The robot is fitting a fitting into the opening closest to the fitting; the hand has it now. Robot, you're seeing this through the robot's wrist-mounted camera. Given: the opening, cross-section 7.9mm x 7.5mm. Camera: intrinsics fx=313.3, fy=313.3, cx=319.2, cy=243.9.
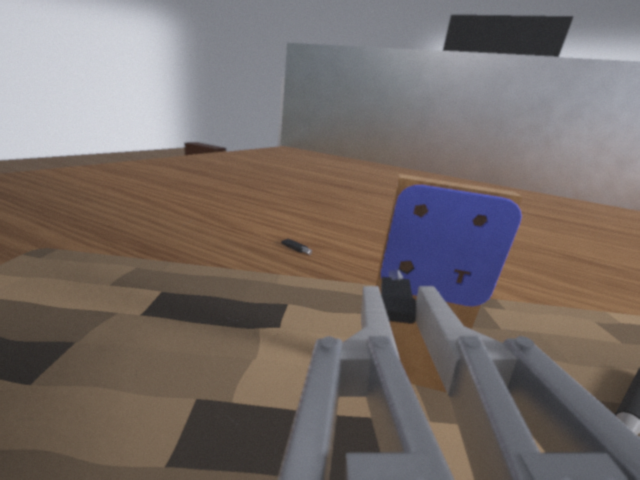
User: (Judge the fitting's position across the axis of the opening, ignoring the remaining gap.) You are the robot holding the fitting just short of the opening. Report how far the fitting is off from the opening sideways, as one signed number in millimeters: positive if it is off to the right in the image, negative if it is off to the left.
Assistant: -6 mm

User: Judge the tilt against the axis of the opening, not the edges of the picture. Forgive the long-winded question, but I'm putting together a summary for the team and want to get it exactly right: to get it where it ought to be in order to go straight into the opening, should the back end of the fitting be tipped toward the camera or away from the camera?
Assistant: Away

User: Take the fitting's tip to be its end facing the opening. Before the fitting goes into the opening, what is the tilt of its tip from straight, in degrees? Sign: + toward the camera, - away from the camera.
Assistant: -5°

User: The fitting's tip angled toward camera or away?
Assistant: away

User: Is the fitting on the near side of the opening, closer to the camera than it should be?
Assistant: Yes

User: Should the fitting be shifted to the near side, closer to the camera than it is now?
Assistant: No

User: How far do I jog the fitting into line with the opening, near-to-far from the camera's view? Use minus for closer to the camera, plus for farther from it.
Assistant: +2 mm
